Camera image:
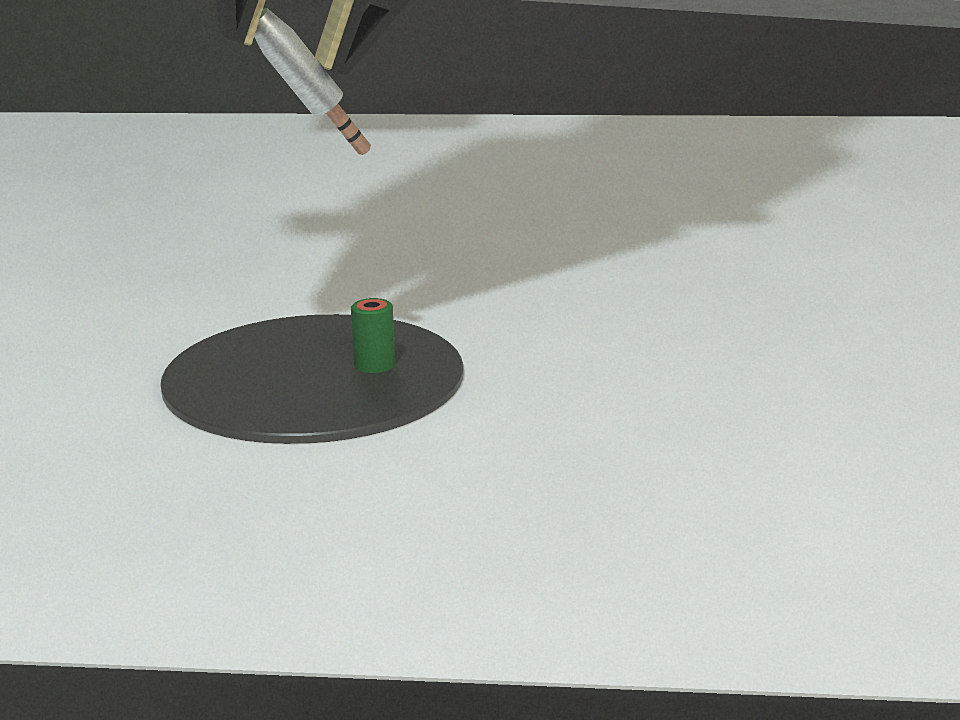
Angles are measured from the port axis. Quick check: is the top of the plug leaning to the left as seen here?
Yes.
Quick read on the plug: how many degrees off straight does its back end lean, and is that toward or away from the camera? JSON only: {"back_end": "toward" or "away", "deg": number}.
{"back_end": "toward", "deg": 10}
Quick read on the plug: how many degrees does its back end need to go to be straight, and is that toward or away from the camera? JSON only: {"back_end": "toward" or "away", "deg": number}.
{"back_end": "away", "deg": 10}
